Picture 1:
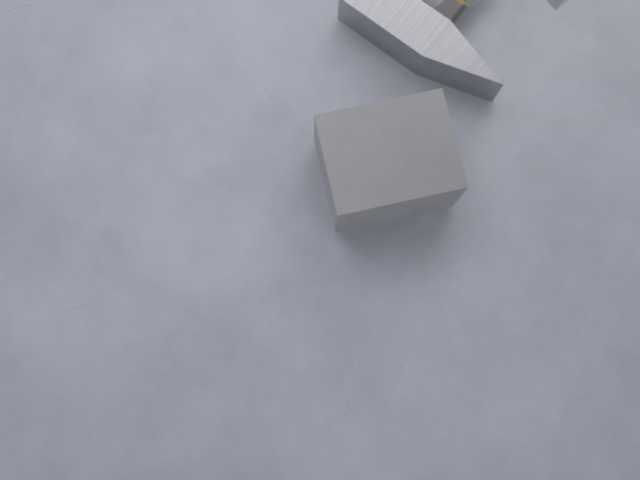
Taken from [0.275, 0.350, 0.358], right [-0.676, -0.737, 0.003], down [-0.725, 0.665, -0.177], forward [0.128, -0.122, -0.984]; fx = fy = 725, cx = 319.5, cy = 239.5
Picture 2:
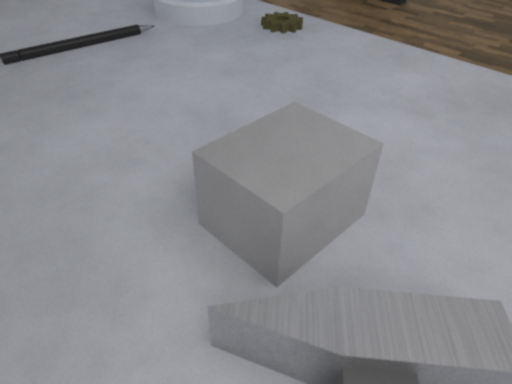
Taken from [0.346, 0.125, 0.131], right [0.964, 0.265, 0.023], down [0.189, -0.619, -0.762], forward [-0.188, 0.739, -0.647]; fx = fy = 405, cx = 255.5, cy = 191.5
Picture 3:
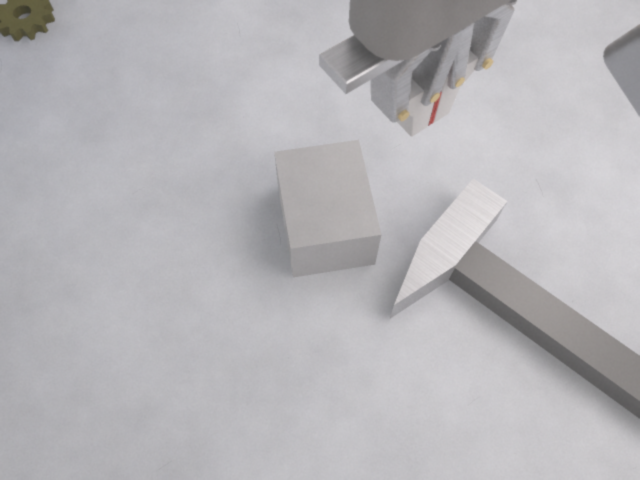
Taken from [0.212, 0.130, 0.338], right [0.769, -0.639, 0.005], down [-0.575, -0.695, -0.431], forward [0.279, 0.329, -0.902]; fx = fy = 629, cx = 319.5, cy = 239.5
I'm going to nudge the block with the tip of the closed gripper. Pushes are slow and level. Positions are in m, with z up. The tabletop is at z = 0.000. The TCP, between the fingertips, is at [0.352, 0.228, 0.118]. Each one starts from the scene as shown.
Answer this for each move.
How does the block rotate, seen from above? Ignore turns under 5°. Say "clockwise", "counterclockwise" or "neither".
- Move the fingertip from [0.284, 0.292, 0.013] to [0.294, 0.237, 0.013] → counterclockwise
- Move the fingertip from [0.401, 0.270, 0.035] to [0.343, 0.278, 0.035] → counterclockwise
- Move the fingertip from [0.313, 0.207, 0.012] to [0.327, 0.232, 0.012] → counterclockwise
